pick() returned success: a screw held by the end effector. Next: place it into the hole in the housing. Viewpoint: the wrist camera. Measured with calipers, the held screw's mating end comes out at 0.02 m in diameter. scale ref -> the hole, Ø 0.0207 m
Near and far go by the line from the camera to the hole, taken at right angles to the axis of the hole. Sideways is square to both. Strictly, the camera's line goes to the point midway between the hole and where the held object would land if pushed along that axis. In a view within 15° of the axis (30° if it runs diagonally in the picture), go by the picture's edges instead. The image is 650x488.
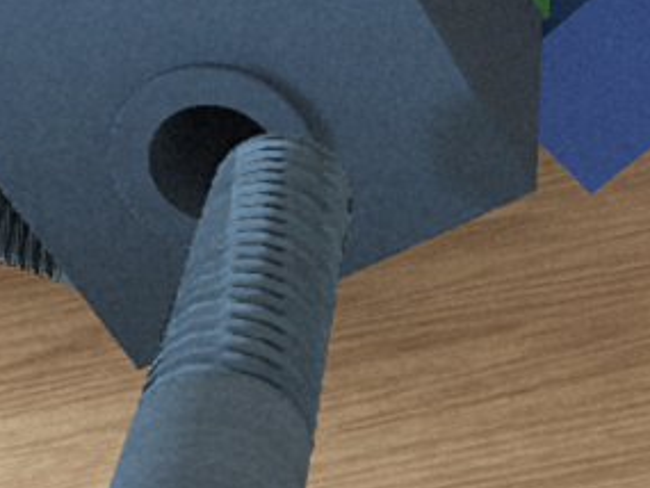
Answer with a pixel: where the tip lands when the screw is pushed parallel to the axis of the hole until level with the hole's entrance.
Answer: (303, 139)

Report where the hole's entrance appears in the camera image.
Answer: (214, 165)

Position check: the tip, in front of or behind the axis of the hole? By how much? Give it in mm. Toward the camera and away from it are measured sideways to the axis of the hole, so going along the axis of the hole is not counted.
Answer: in front, 10 mm

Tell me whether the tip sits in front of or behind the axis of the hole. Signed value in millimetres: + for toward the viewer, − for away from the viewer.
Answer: 10

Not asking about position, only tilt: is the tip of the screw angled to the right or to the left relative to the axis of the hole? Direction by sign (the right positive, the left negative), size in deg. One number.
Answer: -3

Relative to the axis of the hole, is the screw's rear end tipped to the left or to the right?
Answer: right

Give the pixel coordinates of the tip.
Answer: (284, 191)

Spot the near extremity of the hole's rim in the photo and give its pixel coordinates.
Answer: (237, 110)

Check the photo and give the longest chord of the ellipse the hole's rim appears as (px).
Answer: 136 px

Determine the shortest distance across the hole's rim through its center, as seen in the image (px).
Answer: 116 px

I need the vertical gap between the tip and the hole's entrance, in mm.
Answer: 17 mm

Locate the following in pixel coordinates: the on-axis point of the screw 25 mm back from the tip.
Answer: (260, 285)

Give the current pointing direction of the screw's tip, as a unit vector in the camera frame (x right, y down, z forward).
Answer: [-0.03, -0.45, 0.89]

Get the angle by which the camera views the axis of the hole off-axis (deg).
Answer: 30°
